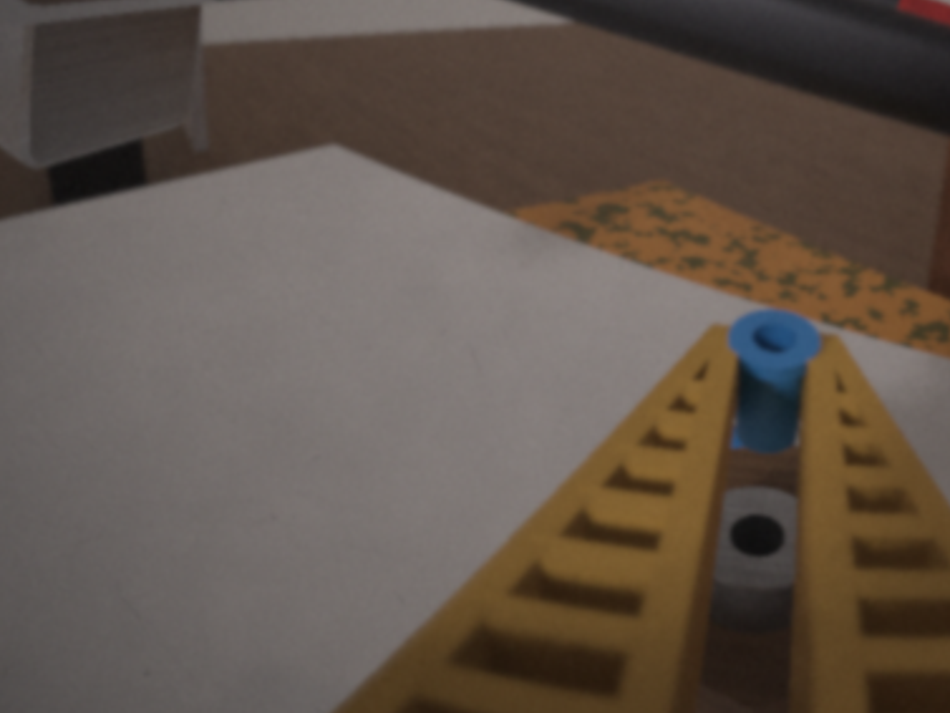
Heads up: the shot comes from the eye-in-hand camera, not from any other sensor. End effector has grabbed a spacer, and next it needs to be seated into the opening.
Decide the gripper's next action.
It's lined up and straight, so push it straight in.
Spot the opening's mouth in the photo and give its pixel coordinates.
(757, 535)
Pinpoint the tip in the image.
(766, 431)
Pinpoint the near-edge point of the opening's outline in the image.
(755, 557)
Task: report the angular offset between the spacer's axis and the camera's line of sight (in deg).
43
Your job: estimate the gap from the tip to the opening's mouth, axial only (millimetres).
24.4
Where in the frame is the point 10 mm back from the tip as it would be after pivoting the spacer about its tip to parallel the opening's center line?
(771, 378)
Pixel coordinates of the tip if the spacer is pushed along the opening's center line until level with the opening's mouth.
(757, 535)
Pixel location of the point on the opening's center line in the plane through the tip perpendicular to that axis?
(766, 431)
